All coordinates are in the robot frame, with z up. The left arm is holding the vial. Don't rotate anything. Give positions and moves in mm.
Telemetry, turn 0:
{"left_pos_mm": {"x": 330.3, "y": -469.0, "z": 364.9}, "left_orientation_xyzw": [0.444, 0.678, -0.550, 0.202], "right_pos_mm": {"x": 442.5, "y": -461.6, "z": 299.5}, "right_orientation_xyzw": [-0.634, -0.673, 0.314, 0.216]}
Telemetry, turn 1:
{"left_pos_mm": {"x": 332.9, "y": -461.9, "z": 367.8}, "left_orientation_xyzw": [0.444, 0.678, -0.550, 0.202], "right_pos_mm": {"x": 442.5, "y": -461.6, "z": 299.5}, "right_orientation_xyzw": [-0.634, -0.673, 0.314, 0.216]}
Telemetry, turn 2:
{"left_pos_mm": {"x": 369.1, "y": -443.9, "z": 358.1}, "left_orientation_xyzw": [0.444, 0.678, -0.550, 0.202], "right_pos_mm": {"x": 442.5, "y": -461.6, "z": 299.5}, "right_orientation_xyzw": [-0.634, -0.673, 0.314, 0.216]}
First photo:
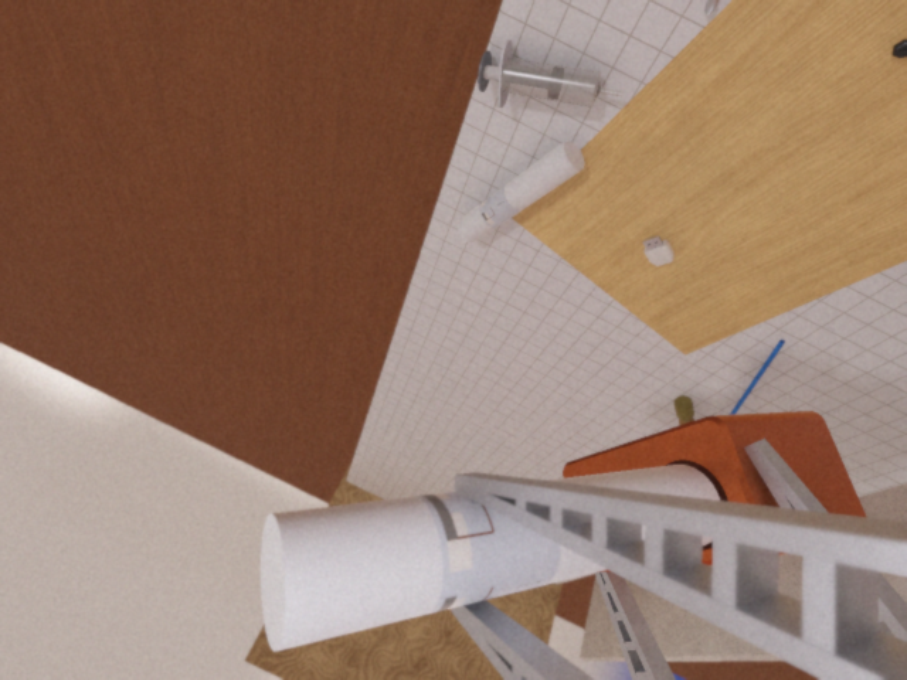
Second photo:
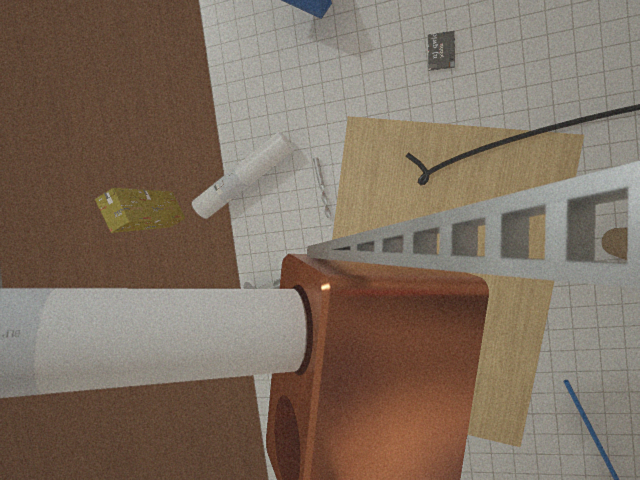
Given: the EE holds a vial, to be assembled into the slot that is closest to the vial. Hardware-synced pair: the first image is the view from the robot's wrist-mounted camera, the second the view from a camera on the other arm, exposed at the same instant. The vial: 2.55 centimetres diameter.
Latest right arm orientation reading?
[-0.634, -0.673, 0.314, 0.216]
